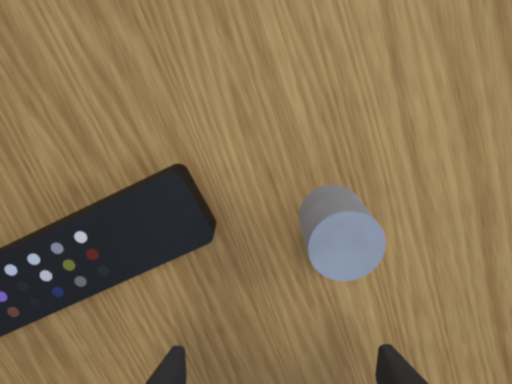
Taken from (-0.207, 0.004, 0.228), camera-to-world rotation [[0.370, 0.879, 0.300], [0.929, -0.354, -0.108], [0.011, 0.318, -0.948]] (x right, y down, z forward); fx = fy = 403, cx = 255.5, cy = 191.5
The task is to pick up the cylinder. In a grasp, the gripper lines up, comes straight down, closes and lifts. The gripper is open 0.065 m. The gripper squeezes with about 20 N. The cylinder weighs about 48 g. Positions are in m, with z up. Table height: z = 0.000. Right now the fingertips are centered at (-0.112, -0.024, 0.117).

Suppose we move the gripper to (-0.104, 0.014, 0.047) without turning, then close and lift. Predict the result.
The fingers miss it, and close on air.

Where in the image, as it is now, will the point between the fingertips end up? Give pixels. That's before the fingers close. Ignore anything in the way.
(347, 248)
